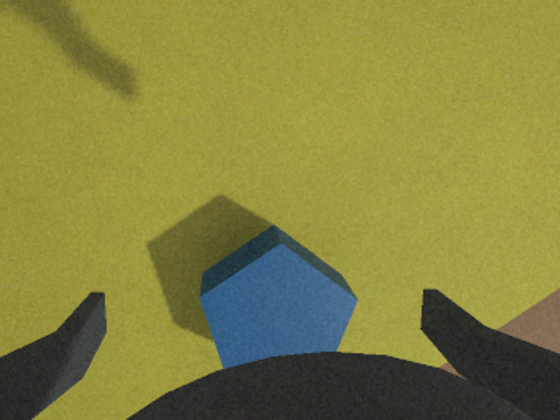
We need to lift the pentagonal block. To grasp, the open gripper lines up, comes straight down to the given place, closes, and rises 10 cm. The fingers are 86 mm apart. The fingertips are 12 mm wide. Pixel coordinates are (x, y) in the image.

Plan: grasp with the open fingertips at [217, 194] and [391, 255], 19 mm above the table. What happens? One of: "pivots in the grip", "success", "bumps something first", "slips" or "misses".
misses
